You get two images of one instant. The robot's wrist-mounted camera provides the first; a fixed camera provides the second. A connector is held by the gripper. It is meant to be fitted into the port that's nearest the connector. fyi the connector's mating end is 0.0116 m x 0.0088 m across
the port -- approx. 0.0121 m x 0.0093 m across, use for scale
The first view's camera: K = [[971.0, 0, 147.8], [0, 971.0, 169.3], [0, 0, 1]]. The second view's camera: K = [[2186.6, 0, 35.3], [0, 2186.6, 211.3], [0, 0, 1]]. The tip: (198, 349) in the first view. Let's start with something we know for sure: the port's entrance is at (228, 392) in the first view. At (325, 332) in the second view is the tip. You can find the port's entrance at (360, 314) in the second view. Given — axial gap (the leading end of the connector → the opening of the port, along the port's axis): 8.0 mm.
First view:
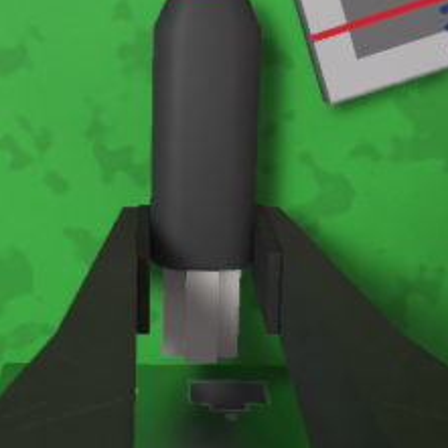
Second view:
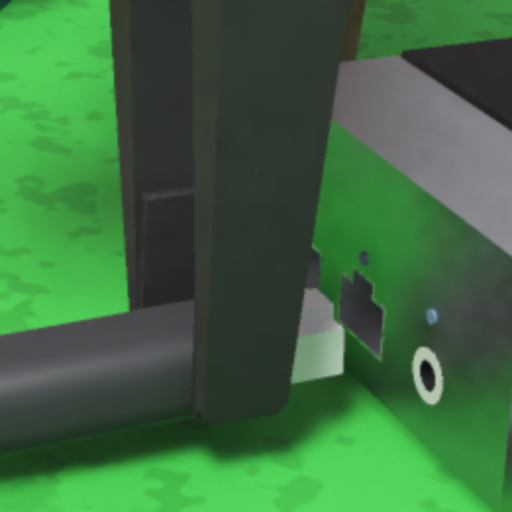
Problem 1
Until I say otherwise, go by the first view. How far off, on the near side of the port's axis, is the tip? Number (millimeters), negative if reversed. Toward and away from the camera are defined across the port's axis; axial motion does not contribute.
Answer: 1.2
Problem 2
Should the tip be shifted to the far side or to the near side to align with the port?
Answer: Far side
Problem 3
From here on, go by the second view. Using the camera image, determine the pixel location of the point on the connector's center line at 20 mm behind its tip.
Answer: (186, 359)
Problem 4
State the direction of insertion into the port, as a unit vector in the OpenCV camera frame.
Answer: [0.94, -0.13, 0.31]
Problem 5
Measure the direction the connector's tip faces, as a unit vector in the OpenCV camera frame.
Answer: [0.94, -0.16, 0.29]
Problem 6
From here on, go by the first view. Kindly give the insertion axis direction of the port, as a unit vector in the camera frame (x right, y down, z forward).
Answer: [0.00, 0.97, 0.25]
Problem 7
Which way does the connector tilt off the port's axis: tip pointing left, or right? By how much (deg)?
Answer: Left, 1°
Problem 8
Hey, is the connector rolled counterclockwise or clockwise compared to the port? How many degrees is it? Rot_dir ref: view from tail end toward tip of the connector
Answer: Counterclockwise, 1°
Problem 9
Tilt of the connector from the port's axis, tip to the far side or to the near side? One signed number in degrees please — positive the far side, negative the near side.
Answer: -2
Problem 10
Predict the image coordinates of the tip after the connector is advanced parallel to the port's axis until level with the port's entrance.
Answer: (197, 394)
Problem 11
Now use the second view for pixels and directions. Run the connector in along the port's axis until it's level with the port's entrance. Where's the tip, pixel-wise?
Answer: (378, 323)
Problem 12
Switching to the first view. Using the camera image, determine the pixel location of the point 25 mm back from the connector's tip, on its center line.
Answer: (202, 196)
